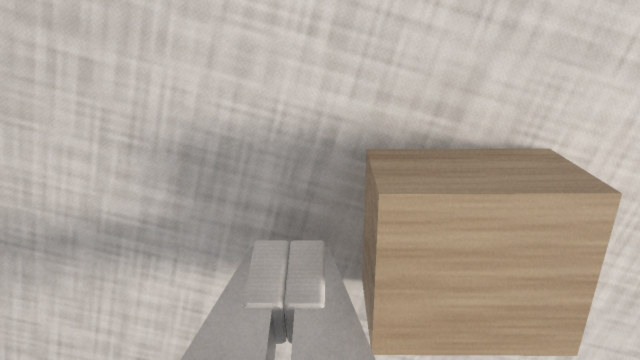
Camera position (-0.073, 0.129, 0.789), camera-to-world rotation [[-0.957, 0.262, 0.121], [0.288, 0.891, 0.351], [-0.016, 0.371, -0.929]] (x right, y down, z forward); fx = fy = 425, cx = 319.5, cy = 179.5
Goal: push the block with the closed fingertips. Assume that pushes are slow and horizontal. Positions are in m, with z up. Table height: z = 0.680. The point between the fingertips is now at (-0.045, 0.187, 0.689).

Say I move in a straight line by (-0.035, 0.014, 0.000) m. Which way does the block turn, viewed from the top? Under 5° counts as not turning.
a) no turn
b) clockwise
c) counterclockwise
c

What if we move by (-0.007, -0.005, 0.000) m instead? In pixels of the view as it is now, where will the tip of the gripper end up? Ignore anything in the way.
(308, 237)
